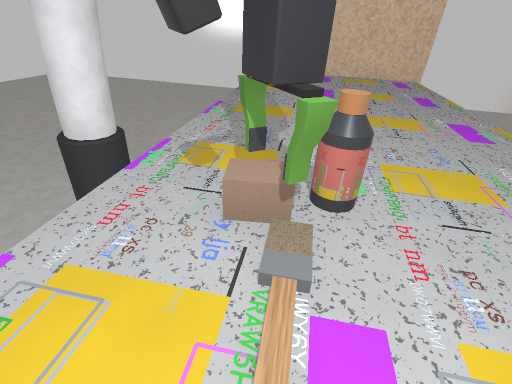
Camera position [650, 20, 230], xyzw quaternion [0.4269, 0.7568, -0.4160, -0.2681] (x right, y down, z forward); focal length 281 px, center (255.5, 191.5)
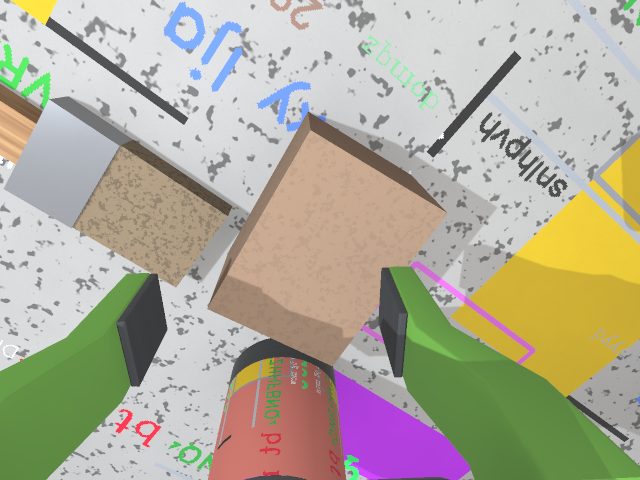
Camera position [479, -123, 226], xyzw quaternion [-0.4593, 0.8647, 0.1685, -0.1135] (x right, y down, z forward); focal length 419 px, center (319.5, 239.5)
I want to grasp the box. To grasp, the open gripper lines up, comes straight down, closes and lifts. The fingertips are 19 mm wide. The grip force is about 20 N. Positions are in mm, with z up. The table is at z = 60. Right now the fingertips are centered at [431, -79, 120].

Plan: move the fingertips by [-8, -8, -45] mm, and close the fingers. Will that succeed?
No

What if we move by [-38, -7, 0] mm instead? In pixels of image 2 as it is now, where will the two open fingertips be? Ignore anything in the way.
[259, 374] and [455, 367]

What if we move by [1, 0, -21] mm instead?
[180, 266] and [367, 261]

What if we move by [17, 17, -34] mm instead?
[123, 242] and [299, 238]

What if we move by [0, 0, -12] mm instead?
[174, 282] and [373, 277]
